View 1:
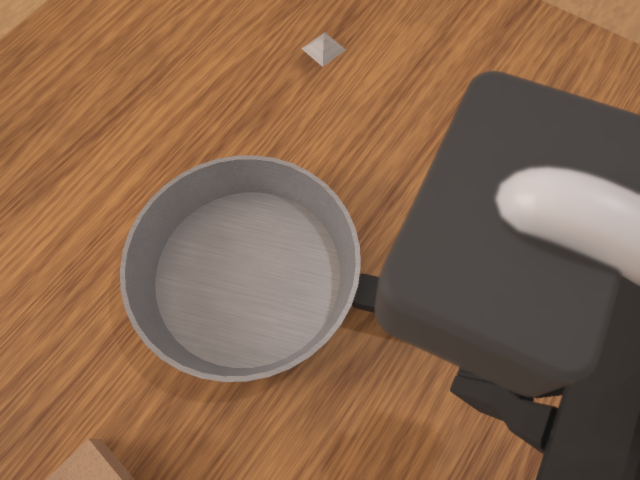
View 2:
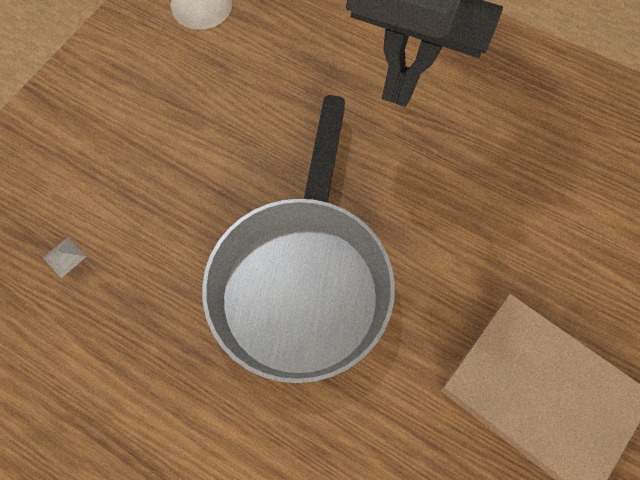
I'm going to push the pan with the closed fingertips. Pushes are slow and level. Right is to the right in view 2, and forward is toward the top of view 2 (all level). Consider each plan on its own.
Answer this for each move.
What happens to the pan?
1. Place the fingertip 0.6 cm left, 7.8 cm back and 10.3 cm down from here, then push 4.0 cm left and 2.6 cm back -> It slides along with almost no turn.
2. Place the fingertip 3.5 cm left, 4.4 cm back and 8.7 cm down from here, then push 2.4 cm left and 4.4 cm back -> It slides along with almost no turn.
